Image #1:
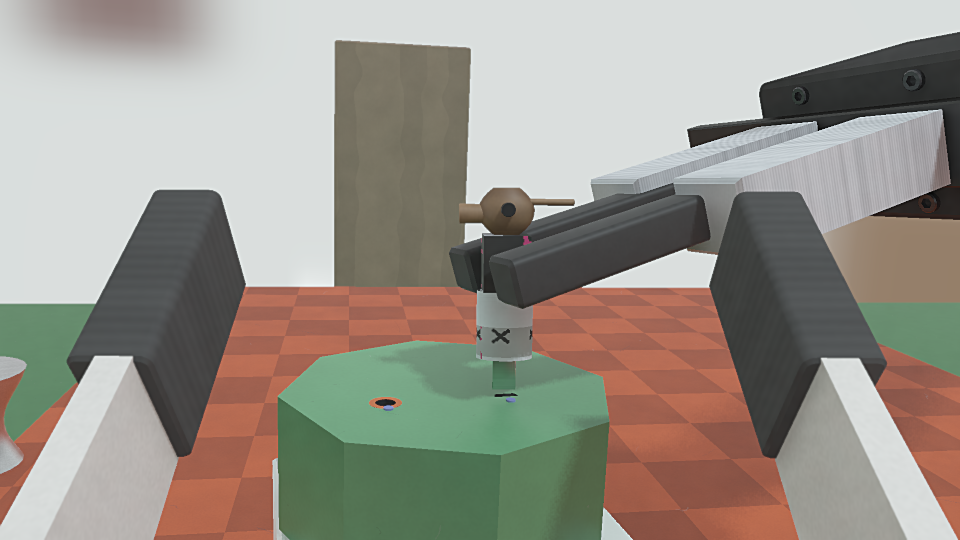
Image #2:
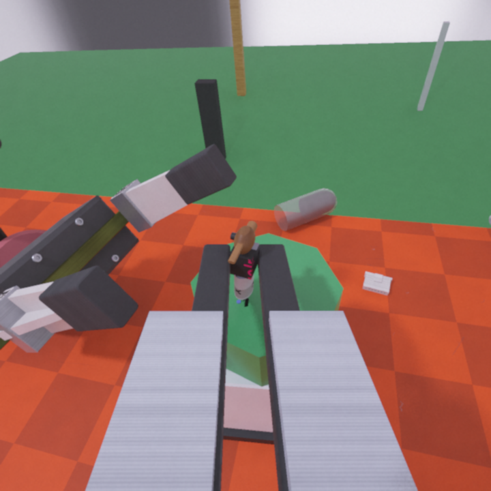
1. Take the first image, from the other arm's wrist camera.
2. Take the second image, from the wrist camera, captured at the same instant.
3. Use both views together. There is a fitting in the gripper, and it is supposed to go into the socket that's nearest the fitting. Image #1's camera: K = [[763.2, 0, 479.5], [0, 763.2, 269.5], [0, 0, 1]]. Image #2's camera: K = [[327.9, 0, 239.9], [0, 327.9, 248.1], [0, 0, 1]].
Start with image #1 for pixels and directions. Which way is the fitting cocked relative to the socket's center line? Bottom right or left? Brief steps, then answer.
Bottom at [503, 388]
30 mm back along its center line: [505, 248]
If it were straight, that would be at [509, 249]
The difference has a component of 4.1 px left
At about 4.82 px/mm, that's 4.1 / 4.82 = 0.9 mm
Its back end leans asin(0.9 / 30) = 2° that way, so its bottom points right
So: right

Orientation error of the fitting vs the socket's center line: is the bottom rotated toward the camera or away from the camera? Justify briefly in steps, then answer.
Bottom at [503, 388]
30 mm back along its center line: [505, 248]
If it were straight, that would be at [509, 249]
The difference has a component of 1.7 px away from the camera
At about 0.74 px/mm, that's 1.7 / 0.74 = 2.3 mm
Its back end leans asin(2.3 / 30) = 4° that way, so its bottom points toward the camera
So: toward

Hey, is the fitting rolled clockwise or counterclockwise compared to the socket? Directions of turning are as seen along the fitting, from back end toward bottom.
clockwise
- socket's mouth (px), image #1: [505, 395]
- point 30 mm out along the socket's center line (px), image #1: [511, 258]
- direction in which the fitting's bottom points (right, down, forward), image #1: [-0.01, 0.99, 0.11]
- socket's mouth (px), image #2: [246, 302]
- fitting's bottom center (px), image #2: [243, 298]
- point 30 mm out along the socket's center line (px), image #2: [241, 258]
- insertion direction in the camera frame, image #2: [0.08, 0.70, 0.71]
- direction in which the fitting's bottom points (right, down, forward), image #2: [0.00, 0.70, 0.72]
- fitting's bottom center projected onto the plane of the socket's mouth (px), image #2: [244, 300]
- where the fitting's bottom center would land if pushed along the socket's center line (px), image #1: [503, 397]

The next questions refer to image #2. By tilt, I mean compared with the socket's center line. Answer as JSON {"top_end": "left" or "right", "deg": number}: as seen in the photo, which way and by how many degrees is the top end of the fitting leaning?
{"top_end": "right", "deg": 5}

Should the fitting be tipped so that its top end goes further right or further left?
left
